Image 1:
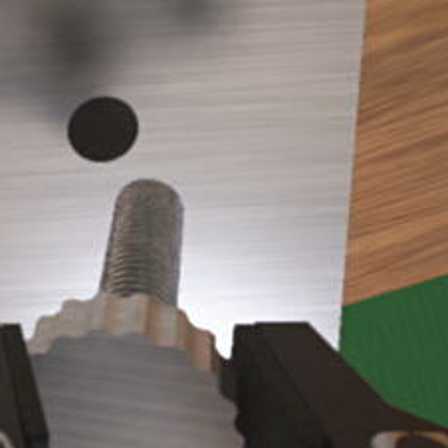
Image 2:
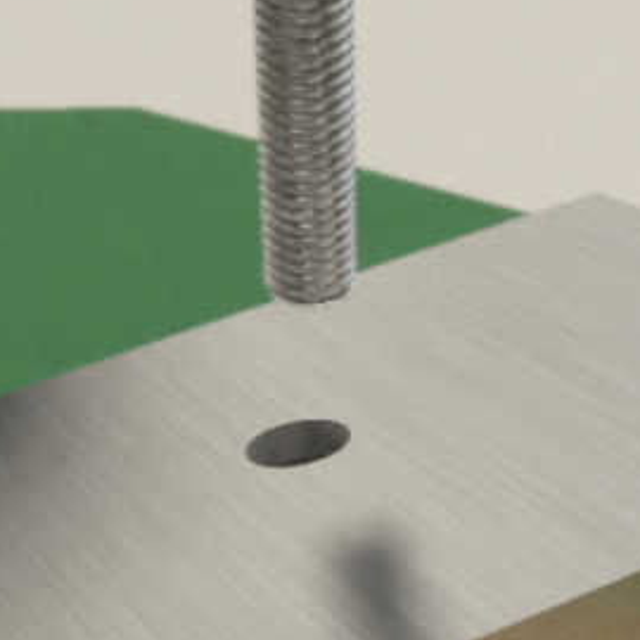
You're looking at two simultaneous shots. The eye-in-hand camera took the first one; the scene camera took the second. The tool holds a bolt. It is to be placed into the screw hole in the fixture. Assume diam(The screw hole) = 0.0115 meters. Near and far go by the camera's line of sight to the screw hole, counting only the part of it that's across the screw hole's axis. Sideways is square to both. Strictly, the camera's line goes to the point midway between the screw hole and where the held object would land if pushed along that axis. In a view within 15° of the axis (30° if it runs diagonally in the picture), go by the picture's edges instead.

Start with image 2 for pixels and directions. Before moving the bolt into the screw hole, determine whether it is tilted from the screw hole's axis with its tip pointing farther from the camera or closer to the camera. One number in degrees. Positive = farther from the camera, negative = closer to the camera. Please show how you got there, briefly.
If it were straight, the bolt would be seen about 70° from end-on
It's seen about 54° from end-on
Its rear end leans 70 - 54 = 16° closer to the camera, so its tip points farther from the camera
Answer: 16

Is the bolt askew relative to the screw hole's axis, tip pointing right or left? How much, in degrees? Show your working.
Tip at [310, 284]
30 mm back along its center line: [303, 31]
If it were straight, that would be at [256, 5]
The difference has a component of 40.0 px right
At about 10.25 px/mm, that's 40.0 / 10.25 = 3.9 mm
Its rear end leans asin(3.9 / 30) = 7° that way, so its tip points left
Answer: Left, 7°

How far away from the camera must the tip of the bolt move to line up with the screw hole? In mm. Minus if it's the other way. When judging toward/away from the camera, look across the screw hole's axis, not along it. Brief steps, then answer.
Image 2: tip at [310, 284], screw hole at [297, 443]
Image 1: tip at [149, 207], screw hole at [102, 129]
Let g be the gap along the axis, d the offset away from image 2's camera, and s the offset to the right in image 2
s ≈ 4.6 mm
In image 2 it looks 16.1 mm out along the axis: 0.91 g + 0.41 d = 16.1
In image 1 it looks 0.2 mm across the axis (right is positive): 0.66 d - 0.75 s = 0.2
Solving: g = 15.2 mm, d = 5.5 mm
Answer: -5.5
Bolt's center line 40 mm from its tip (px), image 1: [128, 371]
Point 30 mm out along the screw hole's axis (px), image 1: [153, 216]
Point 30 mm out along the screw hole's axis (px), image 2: [242, 175]
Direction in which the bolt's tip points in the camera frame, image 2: [0.00, 0.75, 0.66]
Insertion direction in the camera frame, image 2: [0.17, 0.89, 0.43]
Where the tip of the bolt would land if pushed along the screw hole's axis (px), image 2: [335, 413]
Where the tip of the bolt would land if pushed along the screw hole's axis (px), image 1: [124, 164]
